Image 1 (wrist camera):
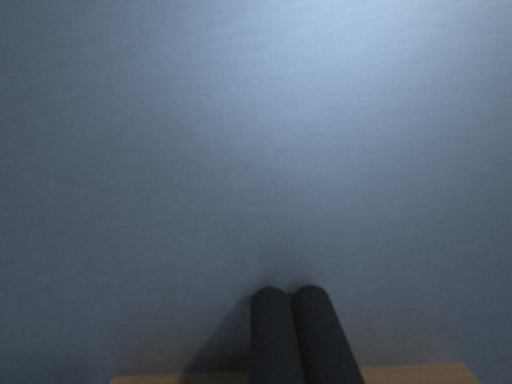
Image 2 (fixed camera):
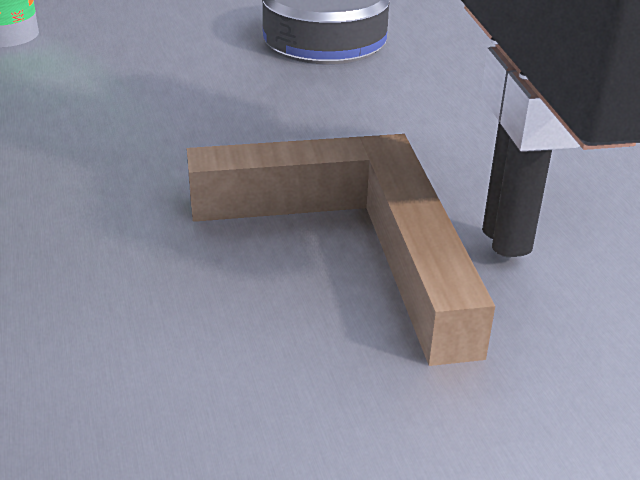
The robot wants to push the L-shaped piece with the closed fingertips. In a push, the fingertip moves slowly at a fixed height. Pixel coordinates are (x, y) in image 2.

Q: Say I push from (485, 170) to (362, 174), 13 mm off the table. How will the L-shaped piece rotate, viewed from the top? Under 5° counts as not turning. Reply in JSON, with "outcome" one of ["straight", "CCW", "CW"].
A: {"outcome": "CCW"}
